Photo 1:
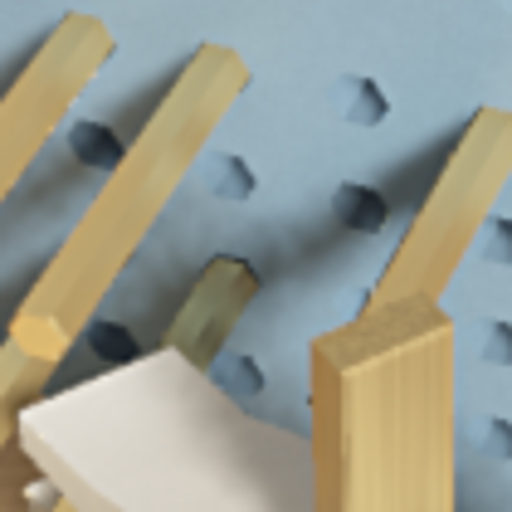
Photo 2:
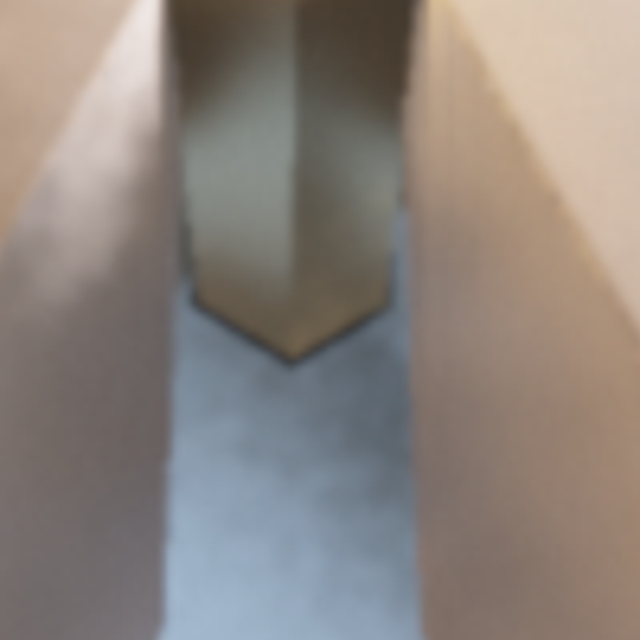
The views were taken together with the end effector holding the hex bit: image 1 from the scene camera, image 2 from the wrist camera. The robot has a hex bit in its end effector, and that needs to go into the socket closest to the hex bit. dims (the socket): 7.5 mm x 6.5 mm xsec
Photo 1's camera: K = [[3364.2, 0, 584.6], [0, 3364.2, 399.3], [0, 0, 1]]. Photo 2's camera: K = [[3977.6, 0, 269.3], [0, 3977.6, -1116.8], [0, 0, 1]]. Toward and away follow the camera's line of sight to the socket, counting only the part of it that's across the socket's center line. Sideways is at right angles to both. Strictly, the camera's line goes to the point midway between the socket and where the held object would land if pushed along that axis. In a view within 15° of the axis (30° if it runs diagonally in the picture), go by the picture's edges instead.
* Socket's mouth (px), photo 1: [232, 277]
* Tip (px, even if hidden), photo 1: [232, 278]
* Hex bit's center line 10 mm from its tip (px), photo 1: [197, 333]
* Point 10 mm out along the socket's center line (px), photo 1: [197, 332]
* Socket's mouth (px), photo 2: [292, 246]
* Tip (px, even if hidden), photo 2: [292, 248]
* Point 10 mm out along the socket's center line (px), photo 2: [292, 174]
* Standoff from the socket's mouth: 0.1 mm
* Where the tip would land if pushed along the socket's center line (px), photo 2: [292, 249]
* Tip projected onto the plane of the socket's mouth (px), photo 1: [232, 277]
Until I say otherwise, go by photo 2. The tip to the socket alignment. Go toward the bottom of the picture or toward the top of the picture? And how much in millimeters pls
Up, 0.1 mm
